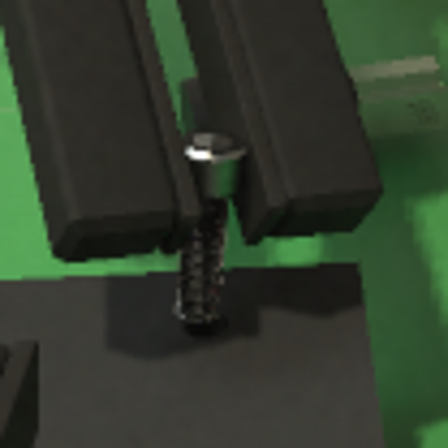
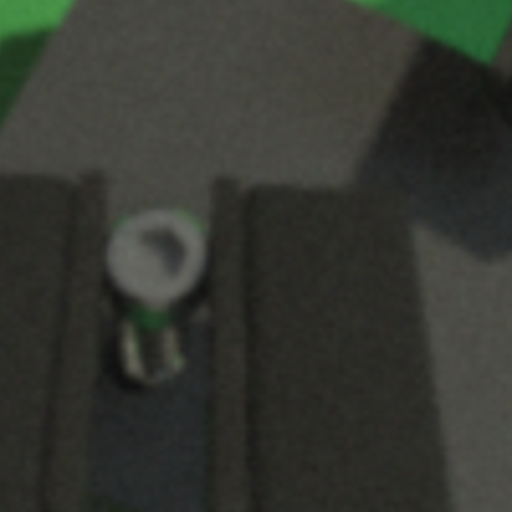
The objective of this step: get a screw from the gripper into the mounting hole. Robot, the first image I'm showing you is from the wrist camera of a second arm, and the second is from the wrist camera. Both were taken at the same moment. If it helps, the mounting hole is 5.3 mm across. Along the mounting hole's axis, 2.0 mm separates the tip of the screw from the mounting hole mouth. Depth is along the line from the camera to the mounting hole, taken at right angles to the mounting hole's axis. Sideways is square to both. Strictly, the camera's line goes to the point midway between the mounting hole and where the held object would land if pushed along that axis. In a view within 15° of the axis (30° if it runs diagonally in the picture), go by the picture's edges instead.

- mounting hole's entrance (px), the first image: (205, 324)
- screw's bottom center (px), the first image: (196, 313)
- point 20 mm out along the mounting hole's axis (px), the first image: (194, 170)
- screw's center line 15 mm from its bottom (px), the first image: (207, 192)
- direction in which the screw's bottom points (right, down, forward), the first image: [-0.09, 0.92, 0.37]
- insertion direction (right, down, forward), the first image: [0.05, 0.89, 0.45]
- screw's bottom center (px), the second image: (152, 352)
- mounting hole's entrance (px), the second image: (135, 361)
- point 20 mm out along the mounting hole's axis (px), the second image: (183, 269)
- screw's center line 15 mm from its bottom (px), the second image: (155, 285)
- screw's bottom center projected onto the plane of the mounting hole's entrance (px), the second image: (148, 360)
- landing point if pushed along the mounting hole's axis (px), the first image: (197, 327)
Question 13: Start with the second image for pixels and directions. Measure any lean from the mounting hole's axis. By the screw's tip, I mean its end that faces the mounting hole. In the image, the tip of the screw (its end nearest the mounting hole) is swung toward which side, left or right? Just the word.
right
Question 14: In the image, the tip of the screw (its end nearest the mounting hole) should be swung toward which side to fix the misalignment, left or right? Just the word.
left
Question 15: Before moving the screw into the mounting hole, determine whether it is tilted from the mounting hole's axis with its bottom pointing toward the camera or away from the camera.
away
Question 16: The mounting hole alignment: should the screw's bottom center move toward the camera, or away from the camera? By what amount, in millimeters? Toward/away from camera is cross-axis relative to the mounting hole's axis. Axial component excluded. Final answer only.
0.6 mm toward
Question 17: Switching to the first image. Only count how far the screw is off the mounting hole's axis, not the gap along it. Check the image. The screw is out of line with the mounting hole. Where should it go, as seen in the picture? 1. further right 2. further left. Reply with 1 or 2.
1
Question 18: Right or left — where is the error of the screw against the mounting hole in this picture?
Left
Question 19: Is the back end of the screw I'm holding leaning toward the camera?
No.
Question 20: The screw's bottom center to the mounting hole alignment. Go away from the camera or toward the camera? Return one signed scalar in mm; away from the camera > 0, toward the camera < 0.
0.5
